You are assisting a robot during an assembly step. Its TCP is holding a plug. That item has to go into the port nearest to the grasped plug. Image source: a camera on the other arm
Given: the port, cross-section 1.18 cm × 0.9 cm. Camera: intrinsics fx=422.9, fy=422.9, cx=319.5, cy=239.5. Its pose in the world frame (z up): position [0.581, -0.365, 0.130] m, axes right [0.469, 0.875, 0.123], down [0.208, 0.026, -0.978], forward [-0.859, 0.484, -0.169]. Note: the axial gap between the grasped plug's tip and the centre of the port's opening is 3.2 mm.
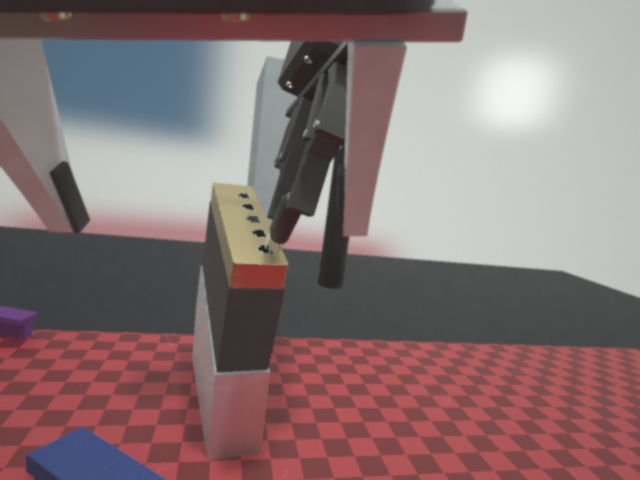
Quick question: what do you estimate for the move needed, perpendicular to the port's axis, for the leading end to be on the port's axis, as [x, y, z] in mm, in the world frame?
[-1.2, -3.4, 0.2]
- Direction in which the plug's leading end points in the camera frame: [-0.32, 0.50, 0.80]

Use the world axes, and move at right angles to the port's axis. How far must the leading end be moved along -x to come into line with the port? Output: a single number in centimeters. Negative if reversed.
0.12

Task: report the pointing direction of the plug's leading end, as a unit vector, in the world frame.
[-0.73, 0.12, -0.67]
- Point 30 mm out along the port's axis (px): (274, 206)

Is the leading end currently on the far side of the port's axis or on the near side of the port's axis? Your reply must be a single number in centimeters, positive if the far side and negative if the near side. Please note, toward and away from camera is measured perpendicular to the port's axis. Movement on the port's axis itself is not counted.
0.03

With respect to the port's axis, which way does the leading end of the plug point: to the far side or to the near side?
Far side

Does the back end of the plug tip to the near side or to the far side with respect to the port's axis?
Near side

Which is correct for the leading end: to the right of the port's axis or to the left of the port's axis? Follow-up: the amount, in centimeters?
Right, 0.36 cm

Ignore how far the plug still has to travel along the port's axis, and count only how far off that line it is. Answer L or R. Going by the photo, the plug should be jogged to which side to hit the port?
L
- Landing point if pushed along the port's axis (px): (272, 250)

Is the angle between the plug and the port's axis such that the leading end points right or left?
Left

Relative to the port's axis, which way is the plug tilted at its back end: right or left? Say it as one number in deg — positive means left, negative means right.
-8
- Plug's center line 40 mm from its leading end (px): (289, 210)
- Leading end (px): (273, 245)

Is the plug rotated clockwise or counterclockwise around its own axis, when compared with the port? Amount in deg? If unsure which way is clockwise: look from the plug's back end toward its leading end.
0 degrees

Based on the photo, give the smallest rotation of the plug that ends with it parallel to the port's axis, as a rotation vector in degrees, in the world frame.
[-6, -32, 0]
